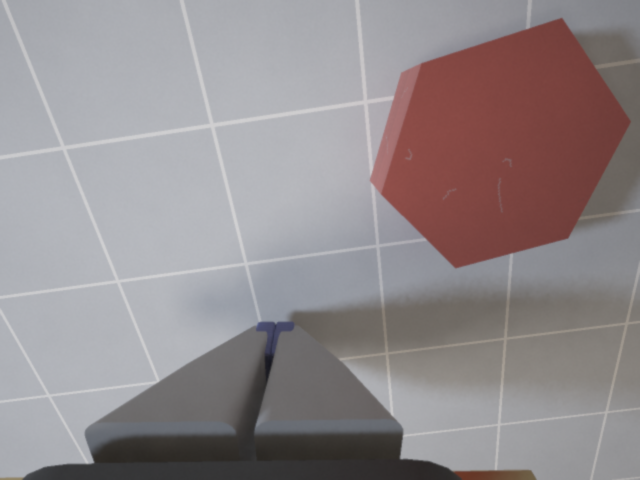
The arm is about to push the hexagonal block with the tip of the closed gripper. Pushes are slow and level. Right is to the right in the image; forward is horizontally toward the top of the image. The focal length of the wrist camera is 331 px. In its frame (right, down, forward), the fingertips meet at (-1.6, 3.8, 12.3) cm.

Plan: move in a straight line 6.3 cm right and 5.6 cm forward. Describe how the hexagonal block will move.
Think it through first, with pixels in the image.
The push goes from (277, 341) to (469, 194).
In the image, it goes mostly right.
The center of mass is at (483, 154).
The push's line passes below the center of mass.
Pushing right, below the center of mass, turns it counterclockwise.
Answer: It slides, and turns counterclockwise by about 30° (seen from above).

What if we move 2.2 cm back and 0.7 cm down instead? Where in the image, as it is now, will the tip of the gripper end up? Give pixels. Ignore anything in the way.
(281, 376)

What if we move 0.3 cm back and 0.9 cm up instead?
(274, 365)
